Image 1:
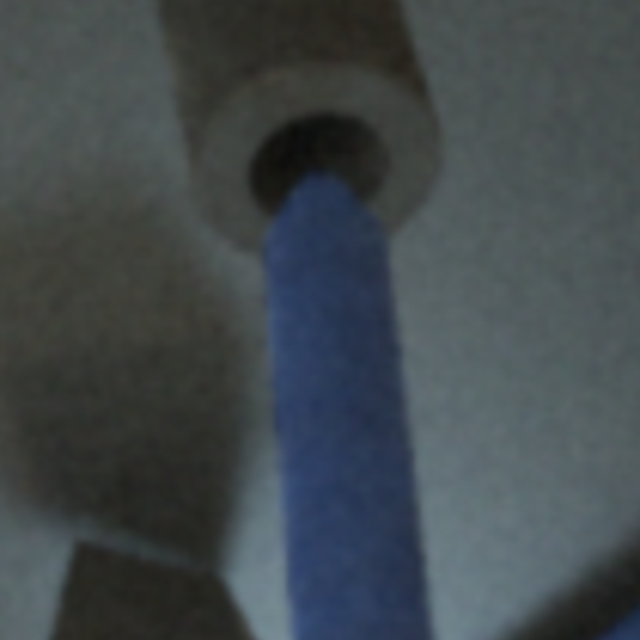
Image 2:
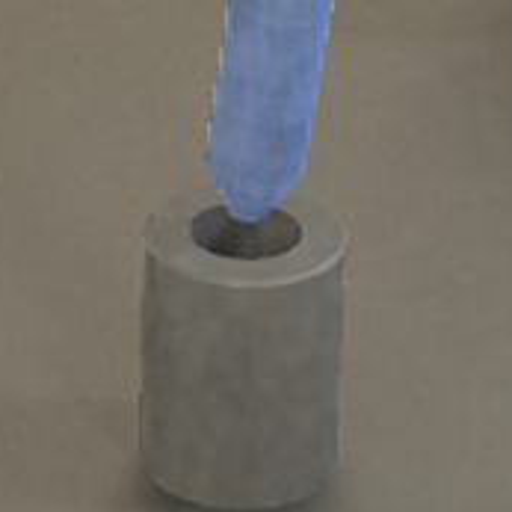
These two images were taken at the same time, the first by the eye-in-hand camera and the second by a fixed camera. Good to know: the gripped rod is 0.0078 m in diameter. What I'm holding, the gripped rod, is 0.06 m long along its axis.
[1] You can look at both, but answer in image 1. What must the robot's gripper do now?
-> Swing the gripped rod's tail end 6 degrees right and 6 degrees toward the camera, pivoting on its tip. Then slide it straight in.
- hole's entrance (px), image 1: (318, 171)
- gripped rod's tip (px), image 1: (319, 191)
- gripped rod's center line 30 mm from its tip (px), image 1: (357, 587)
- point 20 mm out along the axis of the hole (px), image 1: (372, 389)
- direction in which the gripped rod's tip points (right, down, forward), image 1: [-0.03, -0.81, 0.59]
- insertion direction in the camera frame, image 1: [-0.11, -0.73, 0.68]
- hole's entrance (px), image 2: (245, 231)
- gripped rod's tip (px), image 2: (246, 210)
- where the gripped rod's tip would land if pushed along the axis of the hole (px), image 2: (245, 232)
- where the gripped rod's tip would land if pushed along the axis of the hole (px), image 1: (315, 172)
